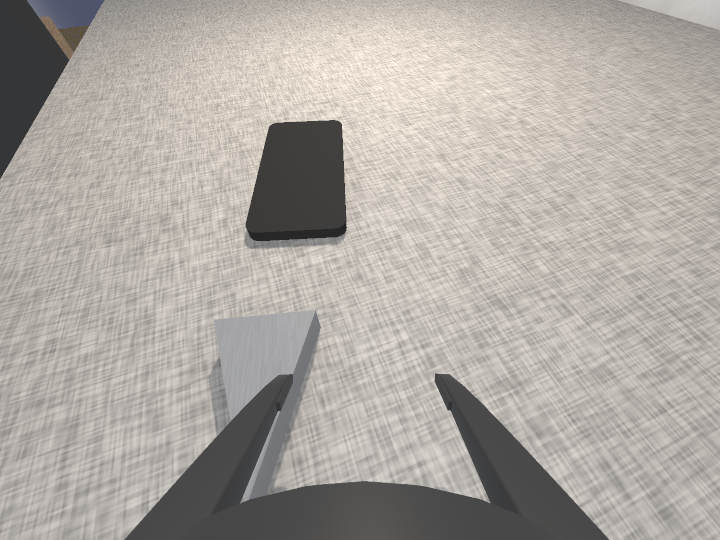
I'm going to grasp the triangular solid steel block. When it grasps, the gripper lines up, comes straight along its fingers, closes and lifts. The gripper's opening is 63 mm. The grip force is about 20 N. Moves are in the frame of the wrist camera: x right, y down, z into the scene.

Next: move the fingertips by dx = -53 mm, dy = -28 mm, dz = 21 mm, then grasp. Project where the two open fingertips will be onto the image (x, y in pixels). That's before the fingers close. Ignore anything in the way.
[201, 309] and [322, 308]

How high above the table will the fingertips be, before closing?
35 mm

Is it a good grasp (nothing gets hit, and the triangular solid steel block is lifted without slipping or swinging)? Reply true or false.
false
